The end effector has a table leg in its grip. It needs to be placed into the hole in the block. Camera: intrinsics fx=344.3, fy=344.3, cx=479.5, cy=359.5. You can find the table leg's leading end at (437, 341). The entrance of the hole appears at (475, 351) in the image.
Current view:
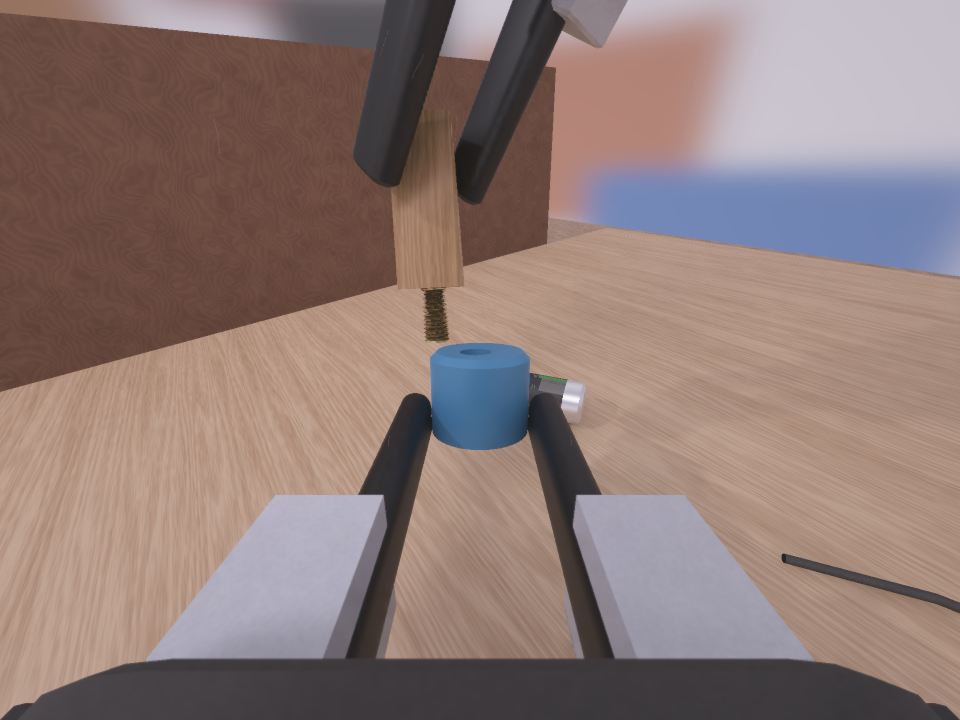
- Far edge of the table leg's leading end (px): (437, 339)
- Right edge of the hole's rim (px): (491, 351)
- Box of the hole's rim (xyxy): [459, 348, 491, 355]
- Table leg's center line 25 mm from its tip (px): (432, 275)
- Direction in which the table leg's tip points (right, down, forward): [0.05, 0.98, 0.21]
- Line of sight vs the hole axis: 78 degrees
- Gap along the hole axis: 0.0012 m
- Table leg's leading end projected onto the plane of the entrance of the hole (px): (437, 344)
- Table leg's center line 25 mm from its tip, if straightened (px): (435, 275)

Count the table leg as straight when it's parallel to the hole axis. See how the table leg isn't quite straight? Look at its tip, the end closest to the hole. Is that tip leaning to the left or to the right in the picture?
Right

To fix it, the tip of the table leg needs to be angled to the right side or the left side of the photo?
It needs to be angled to the left side.

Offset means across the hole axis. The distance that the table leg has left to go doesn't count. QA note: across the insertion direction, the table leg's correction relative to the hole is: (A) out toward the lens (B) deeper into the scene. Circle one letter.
A

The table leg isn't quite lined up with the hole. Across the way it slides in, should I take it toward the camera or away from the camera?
toward

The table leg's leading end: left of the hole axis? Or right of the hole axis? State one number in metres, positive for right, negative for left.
-0.0140

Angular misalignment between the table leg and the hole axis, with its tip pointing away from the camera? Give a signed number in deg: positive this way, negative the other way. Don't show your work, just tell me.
-1

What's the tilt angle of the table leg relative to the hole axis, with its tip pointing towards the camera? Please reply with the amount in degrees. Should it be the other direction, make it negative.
1
